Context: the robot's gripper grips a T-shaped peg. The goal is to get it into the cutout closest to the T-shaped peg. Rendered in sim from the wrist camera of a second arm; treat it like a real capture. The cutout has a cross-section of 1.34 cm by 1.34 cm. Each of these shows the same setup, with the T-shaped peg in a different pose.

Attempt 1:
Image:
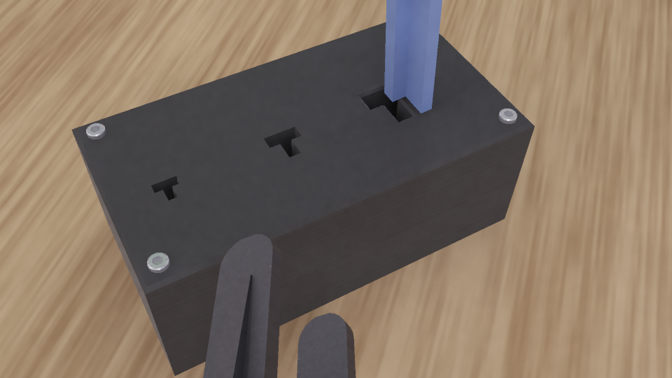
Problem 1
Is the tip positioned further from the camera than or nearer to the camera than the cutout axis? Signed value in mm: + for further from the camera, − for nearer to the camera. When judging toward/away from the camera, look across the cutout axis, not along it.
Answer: 1.7

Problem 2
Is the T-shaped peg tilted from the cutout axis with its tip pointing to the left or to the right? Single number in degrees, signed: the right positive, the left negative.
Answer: 3

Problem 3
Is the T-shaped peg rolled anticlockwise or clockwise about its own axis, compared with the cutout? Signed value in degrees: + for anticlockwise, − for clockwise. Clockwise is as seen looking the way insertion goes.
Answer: 0

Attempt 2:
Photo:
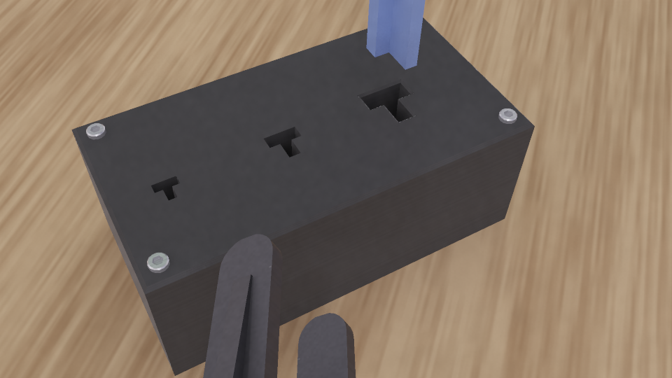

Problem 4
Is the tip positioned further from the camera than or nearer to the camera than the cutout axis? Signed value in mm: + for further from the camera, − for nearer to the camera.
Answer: 0.0

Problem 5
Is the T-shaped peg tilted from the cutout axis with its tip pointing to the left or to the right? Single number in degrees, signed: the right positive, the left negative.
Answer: 0

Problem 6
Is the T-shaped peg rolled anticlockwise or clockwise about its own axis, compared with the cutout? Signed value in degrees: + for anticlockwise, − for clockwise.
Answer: 0

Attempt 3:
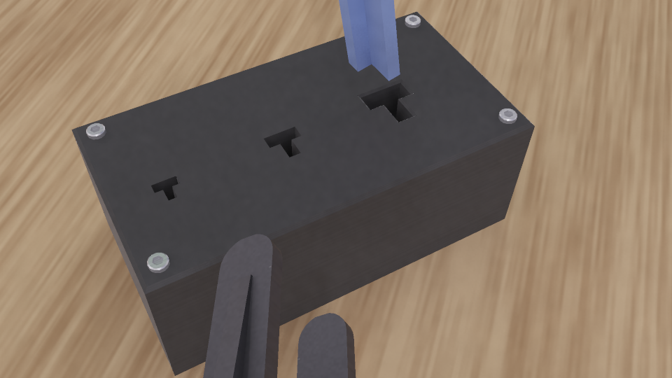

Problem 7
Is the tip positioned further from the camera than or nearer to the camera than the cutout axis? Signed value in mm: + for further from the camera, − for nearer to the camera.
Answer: -2.6

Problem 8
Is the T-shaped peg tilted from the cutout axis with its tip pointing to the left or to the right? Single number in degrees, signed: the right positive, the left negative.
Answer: 8

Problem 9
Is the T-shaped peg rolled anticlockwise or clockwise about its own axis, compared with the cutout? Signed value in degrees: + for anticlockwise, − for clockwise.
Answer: 3

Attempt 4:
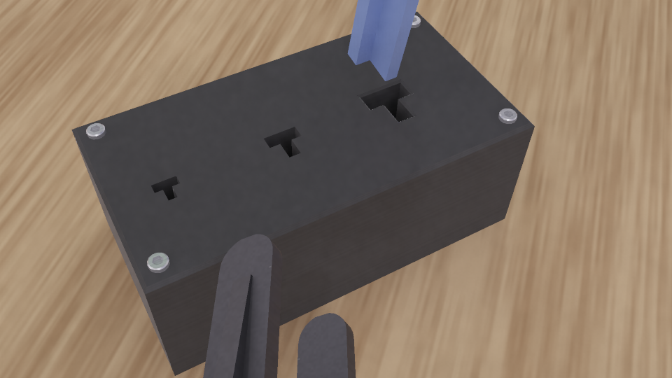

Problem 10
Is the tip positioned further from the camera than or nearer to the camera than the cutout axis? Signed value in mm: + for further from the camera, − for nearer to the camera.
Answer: -1.1

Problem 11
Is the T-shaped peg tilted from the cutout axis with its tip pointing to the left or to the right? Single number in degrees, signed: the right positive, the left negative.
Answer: -7

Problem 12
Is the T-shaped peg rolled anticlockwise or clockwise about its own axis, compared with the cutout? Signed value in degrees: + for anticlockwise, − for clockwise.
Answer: 1

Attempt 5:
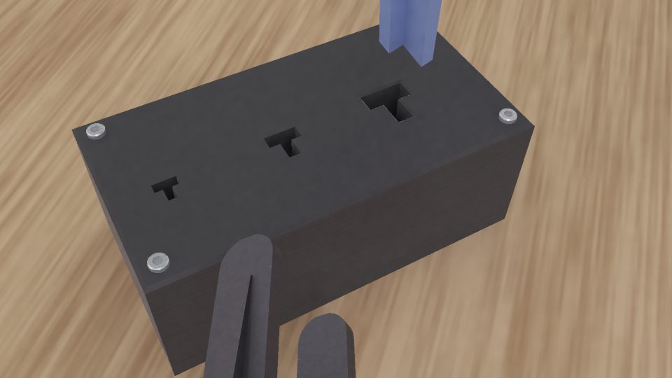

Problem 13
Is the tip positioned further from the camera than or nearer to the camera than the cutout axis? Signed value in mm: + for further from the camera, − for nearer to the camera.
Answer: -2.0

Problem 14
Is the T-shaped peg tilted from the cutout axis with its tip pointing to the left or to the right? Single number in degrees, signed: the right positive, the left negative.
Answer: 1

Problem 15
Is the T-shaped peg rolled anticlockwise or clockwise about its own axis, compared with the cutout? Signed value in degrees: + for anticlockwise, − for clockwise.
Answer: 5

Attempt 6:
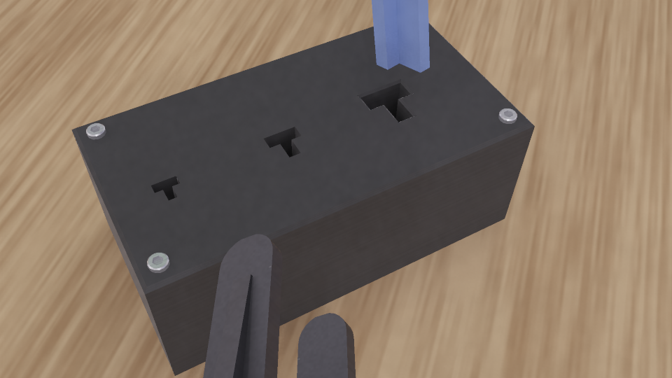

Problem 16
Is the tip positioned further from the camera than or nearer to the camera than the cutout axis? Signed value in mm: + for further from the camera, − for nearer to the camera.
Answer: 2.3

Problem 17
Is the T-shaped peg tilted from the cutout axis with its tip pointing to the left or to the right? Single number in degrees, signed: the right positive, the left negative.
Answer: 8

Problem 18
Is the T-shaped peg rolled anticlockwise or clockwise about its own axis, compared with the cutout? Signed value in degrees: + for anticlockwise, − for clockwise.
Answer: 12

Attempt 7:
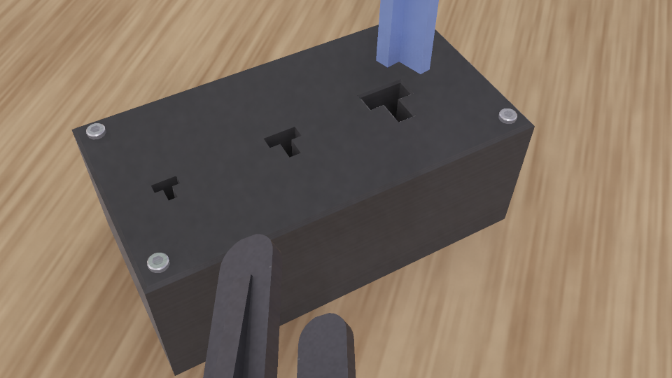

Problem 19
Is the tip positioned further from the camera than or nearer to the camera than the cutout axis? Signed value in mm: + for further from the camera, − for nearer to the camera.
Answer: 1.9

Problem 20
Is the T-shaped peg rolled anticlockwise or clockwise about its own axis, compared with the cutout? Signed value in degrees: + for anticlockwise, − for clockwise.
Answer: 13

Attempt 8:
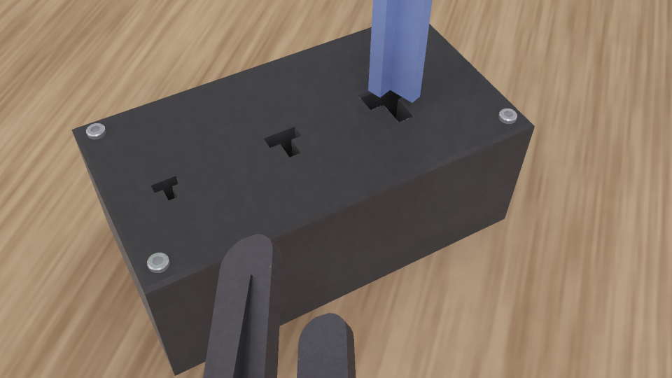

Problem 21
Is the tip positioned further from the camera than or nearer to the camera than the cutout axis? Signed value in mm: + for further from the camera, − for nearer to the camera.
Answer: 2.5

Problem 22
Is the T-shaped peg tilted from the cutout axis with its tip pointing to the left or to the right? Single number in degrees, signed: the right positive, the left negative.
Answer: 1

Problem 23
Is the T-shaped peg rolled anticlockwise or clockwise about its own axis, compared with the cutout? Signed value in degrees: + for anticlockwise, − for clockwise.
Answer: 19
